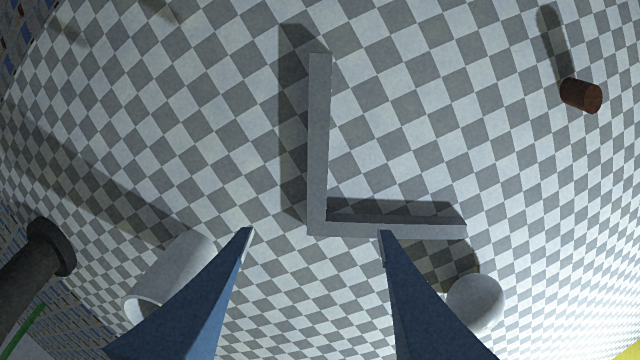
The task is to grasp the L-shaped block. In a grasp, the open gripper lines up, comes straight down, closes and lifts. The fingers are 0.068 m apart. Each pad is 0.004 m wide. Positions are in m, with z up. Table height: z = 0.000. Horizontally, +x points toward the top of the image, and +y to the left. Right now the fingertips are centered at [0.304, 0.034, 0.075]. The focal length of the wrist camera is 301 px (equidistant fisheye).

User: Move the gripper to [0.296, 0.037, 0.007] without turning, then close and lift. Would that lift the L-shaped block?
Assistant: Yes

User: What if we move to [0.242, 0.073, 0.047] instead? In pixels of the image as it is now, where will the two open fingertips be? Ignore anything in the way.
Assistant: [223, 271] and [311, 276]

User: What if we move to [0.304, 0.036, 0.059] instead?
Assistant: [257, 214] and [371, 216]

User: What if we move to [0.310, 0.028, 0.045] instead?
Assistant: [273, 194] and [382, 195]

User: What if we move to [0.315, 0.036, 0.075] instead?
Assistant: [248, 212] and [375, 214]

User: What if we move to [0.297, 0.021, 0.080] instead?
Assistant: [277, 246] and [400, 247]

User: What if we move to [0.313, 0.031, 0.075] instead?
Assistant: [257, 215] and [384, 217]

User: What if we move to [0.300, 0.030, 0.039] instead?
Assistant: [273, 203] and [376, 204]

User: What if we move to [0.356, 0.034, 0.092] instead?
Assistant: [233, 152] and [392, 152]
